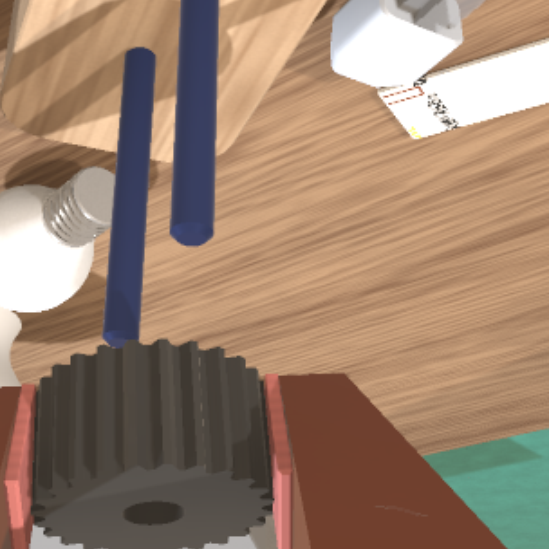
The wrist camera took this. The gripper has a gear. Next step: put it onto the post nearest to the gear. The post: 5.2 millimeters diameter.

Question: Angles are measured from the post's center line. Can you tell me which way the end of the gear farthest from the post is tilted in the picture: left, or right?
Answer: Right

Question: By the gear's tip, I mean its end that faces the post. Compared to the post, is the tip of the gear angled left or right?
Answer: Left.

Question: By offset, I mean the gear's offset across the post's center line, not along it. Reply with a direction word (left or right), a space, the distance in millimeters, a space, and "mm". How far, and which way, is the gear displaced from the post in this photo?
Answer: left 4 mm

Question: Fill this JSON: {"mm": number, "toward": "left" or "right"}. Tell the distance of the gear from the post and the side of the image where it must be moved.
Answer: {"mm": 4, "toward": "right"}

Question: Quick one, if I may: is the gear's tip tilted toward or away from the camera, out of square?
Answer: Away
